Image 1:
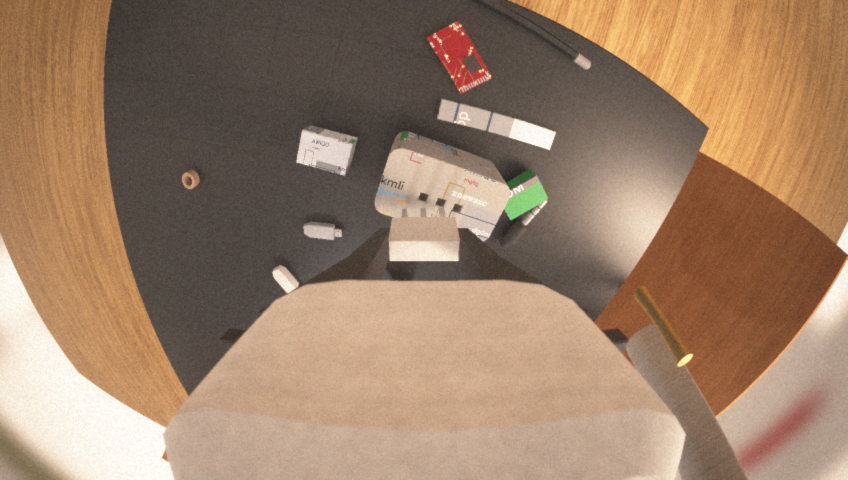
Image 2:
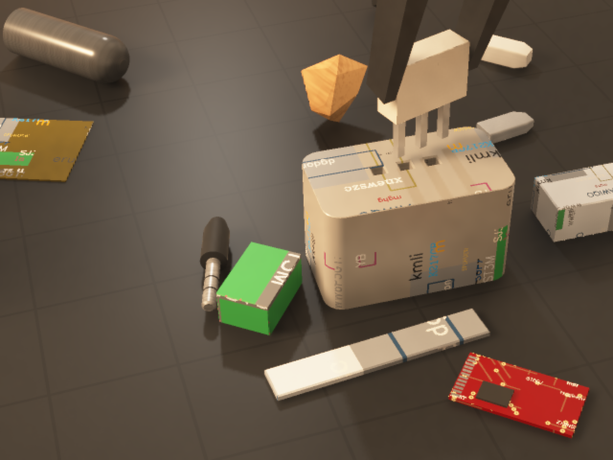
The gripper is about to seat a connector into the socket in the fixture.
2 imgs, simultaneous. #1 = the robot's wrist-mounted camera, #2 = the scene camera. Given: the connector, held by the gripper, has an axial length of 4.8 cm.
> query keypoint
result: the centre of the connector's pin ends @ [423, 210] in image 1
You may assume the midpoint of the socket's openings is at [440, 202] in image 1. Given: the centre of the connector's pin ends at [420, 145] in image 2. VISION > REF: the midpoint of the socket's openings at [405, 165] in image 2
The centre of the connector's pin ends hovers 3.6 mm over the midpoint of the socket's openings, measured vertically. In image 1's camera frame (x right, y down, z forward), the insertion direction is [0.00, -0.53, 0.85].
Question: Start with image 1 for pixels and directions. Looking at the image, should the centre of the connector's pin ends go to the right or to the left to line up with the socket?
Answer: Right
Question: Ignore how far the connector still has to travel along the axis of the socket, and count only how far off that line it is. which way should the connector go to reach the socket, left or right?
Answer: right
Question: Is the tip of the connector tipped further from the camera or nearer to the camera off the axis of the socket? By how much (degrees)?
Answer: 0°
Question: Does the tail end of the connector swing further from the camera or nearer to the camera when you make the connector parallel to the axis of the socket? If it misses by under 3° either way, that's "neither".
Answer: neither
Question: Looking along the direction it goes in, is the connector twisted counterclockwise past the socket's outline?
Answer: Yes.
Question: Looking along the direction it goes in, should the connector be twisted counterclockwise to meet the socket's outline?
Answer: No.
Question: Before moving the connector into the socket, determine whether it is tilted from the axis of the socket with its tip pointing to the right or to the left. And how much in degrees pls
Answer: 0°
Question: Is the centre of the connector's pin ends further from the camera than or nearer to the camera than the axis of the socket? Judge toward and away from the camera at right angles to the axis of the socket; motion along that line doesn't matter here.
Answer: Further
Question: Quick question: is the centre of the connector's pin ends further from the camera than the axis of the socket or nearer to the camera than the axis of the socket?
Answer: Further
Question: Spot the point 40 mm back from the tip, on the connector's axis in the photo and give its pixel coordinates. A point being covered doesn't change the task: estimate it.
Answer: [424, 243]
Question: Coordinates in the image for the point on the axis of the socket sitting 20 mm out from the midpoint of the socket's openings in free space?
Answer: [442, 216]
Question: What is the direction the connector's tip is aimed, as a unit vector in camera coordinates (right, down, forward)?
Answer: [-0.01, -0.53, 0.85]
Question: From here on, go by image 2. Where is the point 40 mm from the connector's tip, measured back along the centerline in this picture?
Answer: [423, 64]
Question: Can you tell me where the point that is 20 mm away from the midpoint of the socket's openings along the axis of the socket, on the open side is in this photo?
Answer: [406, 126]
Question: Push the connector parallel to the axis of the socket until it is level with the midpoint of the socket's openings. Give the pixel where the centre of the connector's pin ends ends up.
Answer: [420, 152]
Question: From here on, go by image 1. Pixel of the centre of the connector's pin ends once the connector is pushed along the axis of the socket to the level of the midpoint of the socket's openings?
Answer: [423, 208]
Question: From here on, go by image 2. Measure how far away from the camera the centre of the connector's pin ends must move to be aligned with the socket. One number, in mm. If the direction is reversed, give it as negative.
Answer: -10.1
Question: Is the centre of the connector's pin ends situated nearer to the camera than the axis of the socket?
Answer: No
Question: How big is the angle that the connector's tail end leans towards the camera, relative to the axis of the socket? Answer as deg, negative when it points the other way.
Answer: 0
